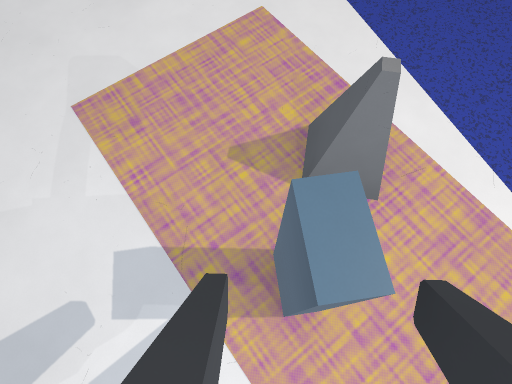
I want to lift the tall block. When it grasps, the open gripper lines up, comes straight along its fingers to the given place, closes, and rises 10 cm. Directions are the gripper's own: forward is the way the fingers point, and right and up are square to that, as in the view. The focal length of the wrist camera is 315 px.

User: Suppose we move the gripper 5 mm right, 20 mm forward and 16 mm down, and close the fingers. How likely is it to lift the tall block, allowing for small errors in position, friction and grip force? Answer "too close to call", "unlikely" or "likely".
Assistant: likely

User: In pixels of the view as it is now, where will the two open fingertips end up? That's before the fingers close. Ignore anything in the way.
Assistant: [245, 298] and [400, 303]

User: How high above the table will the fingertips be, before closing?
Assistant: 81 mm

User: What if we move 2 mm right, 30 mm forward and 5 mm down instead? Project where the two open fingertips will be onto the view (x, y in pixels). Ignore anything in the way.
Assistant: [240, 264] and [387, 268]

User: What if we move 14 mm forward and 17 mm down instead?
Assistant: [230, 309] and [391, 314]
